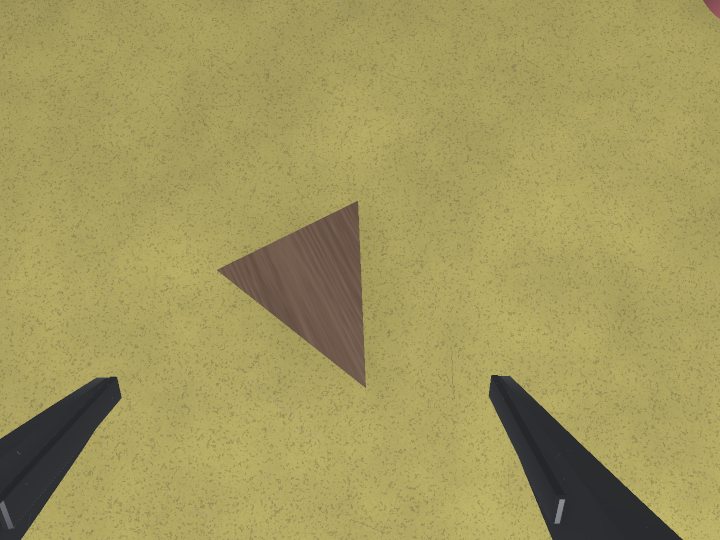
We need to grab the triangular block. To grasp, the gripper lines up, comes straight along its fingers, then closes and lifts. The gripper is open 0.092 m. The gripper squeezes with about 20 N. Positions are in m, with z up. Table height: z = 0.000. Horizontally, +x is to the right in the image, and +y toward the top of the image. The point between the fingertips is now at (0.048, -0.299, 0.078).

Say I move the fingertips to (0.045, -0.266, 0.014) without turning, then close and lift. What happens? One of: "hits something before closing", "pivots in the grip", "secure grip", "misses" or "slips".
secure grip

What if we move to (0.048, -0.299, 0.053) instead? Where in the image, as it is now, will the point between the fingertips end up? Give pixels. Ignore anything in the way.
(315, 378)

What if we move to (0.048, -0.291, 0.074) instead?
(308, 353)

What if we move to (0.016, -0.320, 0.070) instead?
(185, 467)
